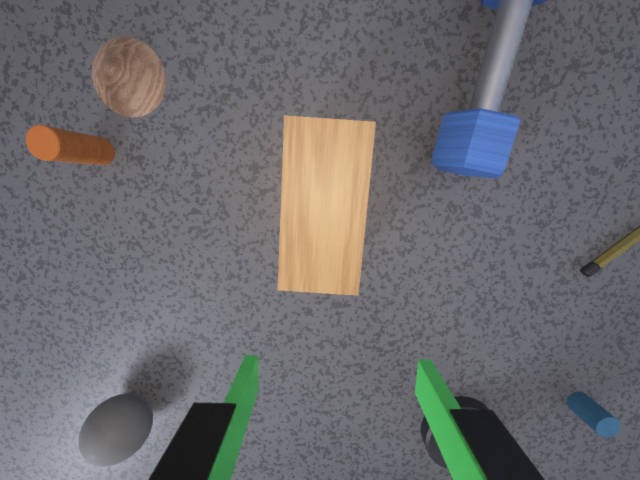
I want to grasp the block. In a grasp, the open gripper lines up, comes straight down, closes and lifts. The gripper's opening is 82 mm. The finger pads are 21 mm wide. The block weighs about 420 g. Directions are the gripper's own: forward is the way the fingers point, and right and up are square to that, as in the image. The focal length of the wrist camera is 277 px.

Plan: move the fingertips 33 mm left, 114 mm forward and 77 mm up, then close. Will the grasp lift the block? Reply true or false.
false

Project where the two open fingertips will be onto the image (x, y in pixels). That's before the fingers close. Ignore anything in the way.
(248, 205) and (342, 207)

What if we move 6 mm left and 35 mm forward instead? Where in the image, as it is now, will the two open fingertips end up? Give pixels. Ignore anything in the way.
(262, 336) and (389, 339)

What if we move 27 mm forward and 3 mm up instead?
(268, 338) and (402, 342)

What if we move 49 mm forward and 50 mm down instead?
(275, 388) and (387, 390)

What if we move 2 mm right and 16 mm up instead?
(261, 345) and (422, 348)

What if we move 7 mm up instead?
(258, 360) and (417, 364)

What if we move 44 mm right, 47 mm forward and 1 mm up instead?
(337, 326) and (457, 329)

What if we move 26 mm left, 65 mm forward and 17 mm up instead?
(242, 292) and (353, 295)
